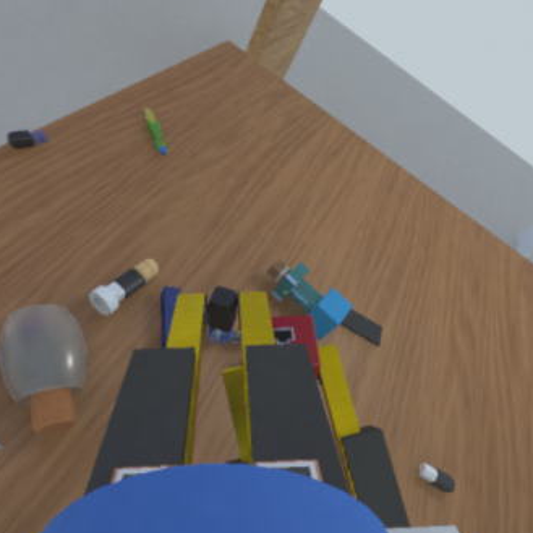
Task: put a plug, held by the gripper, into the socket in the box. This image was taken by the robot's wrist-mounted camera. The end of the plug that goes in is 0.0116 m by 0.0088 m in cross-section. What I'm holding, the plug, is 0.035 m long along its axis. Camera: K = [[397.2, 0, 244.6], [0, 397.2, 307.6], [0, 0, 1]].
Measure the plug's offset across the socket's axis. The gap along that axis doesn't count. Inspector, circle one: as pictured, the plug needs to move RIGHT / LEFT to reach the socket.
Right

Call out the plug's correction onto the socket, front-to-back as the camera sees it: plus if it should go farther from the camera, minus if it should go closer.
+3.3 mm

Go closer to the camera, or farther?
Farther.

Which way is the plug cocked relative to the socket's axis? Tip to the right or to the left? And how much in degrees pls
left, 5°

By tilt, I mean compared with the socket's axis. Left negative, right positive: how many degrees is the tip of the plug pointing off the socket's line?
-5°

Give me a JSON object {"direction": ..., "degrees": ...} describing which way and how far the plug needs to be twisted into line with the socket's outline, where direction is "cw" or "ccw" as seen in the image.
{"direction": "ccw", "degrees": 20}

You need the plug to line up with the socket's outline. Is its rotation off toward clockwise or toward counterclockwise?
It's off toward clockwise.

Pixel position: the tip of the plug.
[220, 336]

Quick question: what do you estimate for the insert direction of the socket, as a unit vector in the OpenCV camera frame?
[0.00, 0.62, 0.78]

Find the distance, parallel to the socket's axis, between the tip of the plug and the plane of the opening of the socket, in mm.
1.1 mm

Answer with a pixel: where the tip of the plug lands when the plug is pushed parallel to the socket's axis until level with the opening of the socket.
[220, 337]
